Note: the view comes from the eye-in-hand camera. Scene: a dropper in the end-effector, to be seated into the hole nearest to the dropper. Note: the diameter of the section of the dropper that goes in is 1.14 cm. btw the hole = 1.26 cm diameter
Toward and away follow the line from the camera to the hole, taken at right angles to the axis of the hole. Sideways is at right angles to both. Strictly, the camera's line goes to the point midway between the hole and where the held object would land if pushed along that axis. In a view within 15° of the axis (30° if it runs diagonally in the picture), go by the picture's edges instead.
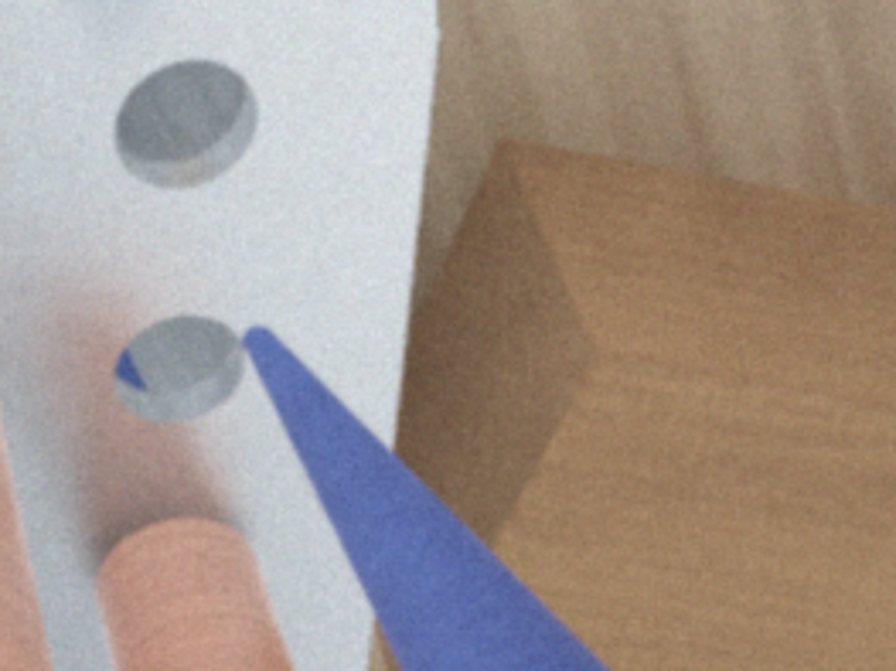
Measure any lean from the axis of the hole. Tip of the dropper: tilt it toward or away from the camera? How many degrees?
Toward, 2°
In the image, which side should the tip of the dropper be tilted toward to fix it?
Right
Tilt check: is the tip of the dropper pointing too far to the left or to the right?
left
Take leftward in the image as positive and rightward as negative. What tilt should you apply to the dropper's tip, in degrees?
-8°
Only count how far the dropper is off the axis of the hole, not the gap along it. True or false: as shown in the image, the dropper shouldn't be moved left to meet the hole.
True
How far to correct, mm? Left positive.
-1.1 mm
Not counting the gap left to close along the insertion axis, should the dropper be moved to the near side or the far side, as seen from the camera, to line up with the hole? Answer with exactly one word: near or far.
near
